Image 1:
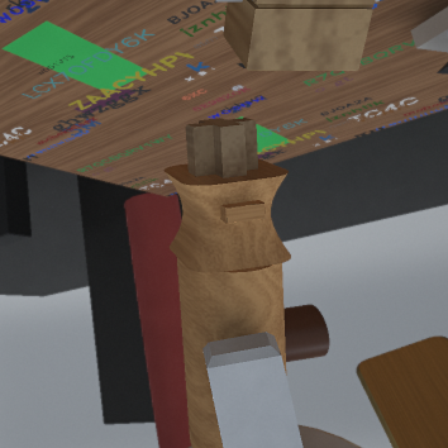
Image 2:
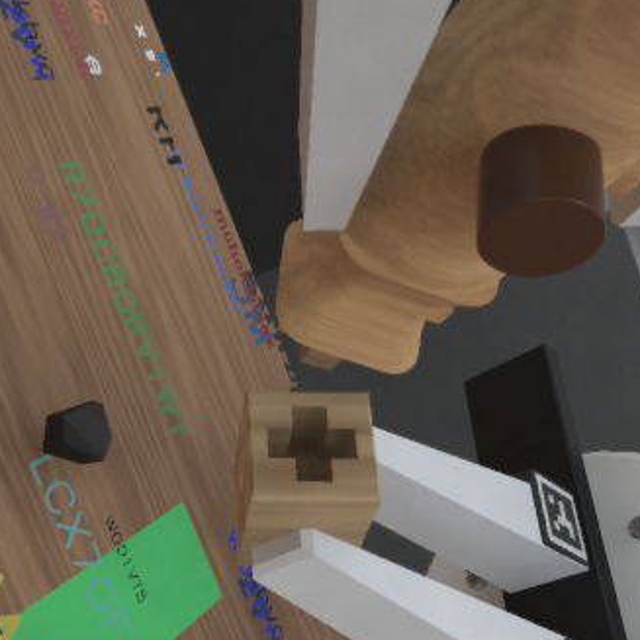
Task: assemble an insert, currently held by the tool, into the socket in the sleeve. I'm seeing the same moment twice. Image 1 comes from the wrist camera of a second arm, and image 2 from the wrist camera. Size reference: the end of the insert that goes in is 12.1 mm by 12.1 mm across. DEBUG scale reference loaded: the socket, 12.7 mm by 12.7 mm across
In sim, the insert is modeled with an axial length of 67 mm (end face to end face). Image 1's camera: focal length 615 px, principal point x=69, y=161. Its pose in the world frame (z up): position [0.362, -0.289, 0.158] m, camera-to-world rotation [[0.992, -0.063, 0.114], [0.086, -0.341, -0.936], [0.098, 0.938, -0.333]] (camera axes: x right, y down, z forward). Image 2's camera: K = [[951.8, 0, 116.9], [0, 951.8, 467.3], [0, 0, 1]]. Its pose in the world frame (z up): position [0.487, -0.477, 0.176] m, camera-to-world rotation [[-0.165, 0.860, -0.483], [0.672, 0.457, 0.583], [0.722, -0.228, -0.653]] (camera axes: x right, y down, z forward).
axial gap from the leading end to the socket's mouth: 13.6 mm
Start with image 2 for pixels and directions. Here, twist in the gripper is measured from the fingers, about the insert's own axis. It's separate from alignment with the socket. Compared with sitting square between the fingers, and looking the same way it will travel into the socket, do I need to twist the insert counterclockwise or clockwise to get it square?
counterclockwise
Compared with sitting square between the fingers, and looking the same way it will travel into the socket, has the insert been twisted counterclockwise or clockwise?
clockwise
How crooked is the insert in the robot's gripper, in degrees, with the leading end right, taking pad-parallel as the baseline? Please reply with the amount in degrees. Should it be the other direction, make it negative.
-18
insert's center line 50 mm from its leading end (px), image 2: x=577, y=51
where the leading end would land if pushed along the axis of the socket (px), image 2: x=303, y=387
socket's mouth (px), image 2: x=311, y=443
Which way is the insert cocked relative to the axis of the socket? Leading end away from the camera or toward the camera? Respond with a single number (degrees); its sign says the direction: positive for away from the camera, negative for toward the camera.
1
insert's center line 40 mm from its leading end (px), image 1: x=231, y=321
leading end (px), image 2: x=317, y=330
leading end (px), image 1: x=220, y=122
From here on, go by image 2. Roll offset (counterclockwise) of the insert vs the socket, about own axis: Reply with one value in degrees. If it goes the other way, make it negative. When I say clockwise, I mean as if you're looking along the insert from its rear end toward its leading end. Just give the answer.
-8
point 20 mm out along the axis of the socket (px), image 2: x=335, y=360
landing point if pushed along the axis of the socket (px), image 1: x=229, y=52
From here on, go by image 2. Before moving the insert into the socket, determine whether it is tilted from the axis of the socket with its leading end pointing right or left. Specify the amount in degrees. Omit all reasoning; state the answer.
left, 19 deg
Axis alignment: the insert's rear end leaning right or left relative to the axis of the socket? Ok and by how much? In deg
right, 19 deg
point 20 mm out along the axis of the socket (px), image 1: x=267, y=154
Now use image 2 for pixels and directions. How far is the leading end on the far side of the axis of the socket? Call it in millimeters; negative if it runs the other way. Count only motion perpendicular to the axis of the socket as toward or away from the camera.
9.1
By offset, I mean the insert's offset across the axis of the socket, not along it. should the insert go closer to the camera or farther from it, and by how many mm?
closer to the camera, 9.1 mm
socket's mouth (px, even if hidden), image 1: x=285, y=53
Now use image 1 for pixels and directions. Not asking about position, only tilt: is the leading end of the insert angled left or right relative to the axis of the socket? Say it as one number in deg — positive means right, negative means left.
-11
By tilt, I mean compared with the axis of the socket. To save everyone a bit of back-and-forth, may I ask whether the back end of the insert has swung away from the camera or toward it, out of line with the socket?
Toward
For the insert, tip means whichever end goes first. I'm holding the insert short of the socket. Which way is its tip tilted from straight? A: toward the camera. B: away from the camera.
B
